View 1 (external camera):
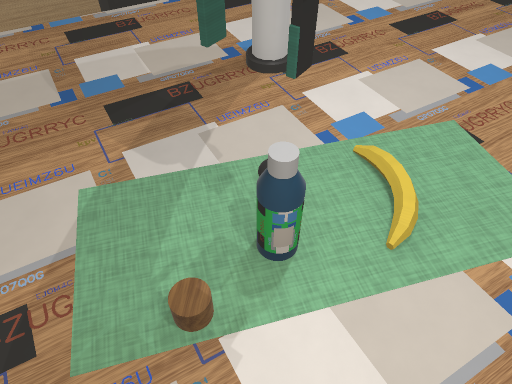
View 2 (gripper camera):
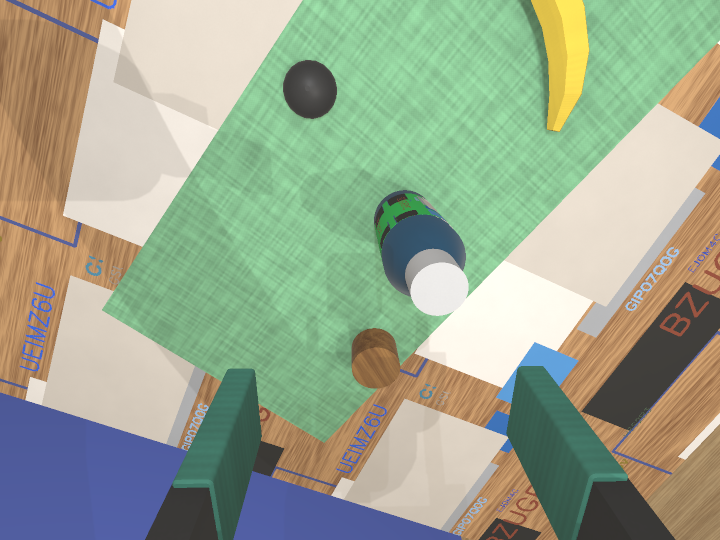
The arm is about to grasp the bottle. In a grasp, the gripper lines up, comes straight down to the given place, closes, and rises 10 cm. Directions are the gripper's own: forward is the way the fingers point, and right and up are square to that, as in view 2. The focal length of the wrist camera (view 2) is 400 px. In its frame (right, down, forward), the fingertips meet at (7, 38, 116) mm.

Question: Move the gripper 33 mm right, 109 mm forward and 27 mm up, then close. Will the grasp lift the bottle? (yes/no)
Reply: no
